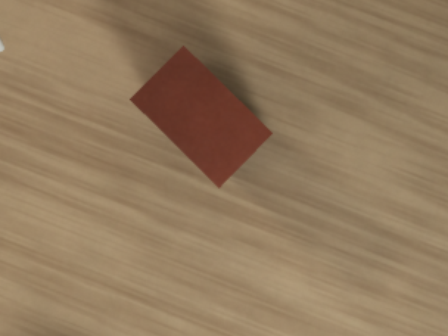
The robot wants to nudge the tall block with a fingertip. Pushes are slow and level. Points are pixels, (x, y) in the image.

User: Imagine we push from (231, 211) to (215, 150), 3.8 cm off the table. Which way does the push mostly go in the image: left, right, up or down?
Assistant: up

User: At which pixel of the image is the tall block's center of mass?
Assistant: (207, 117)

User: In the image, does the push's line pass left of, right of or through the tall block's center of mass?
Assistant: Through it

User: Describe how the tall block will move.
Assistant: It slides along with almost no turn.
